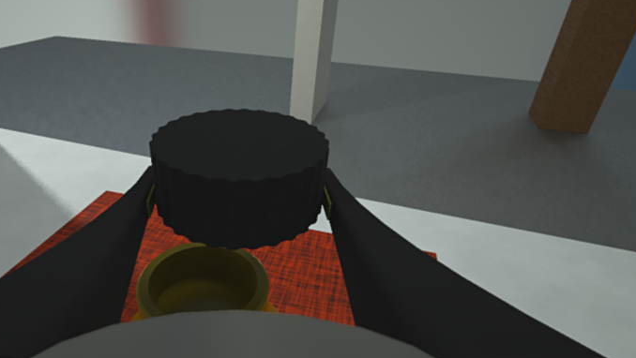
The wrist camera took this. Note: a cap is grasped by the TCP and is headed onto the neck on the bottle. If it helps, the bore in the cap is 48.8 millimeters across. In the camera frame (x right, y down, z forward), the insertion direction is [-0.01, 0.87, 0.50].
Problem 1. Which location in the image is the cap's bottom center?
(238, 198)
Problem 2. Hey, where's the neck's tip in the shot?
(203, 279)
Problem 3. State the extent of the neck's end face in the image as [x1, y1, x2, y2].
[138, 241, 266, 331]
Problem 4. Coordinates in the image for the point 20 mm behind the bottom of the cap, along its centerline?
(239, 141)
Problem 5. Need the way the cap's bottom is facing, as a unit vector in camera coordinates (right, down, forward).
[-0.01, 0.87, 0.50]
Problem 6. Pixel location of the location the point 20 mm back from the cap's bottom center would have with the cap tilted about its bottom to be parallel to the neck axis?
(239, 141)
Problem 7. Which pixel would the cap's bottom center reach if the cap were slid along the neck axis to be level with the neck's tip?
(238, 278)
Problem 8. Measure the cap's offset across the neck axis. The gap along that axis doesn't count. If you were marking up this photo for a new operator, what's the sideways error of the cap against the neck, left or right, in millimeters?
Right, 12.7 mm
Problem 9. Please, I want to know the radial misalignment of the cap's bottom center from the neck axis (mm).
12.7 mm
